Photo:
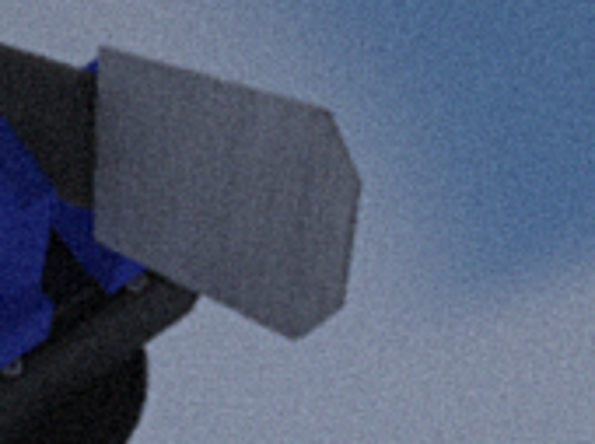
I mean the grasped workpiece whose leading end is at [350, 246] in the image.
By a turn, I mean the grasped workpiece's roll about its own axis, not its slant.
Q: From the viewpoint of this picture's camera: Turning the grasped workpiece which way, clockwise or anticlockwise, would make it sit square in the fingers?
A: anticlockwise
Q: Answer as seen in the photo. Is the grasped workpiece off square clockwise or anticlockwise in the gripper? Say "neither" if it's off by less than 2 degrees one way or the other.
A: clockwise
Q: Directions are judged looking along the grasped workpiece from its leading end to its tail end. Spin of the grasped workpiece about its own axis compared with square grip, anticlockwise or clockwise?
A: clockwise
